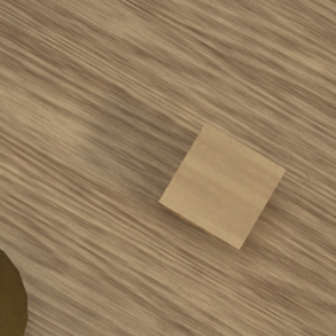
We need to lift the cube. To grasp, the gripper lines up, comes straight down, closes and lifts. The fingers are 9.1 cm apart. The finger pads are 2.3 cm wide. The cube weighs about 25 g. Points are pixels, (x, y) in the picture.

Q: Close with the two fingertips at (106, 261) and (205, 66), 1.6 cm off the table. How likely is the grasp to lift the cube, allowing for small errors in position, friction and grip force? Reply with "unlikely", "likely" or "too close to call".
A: too close to call
